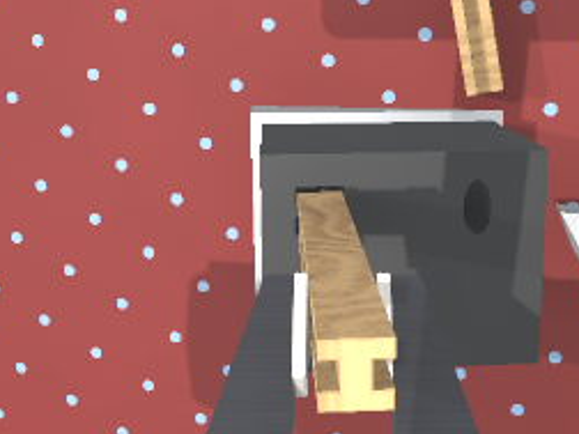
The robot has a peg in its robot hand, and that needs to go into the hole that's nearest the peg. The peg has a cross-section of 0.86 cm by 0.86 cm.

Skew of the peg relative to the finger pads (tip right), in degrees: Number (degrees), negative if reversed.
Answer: -4
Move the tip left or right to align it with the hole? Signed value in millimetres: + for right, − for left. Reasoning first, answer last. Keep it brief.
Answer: Tip at [320, 213], hole at [320, 210]
Gap along the axis ≈ 1.8 mm
Pushed straight in, it lands at [319, 211]
Its miss has a component of 0.7 px left
Scale that way ≈ 5.03 px/mm
Offset = 0.7 / 5.03 = 0.1 mm
Final answer: 0.1
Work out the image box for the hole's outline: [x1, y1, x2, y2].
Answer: [295, 186, 344, 235]
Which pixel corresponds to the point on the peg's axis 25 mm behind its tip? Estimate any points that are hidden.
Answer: [327, 247]
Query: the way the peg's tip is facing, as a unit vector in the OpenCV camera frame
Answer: [-0.08, -0.22, 0.97]
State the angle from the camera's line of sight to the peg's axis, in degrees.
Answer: 14°
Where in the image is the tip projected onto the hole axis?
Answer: [320, 212]
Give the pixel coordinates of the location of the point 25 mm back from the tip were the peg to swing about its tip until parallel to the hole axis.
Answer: [327, 247]
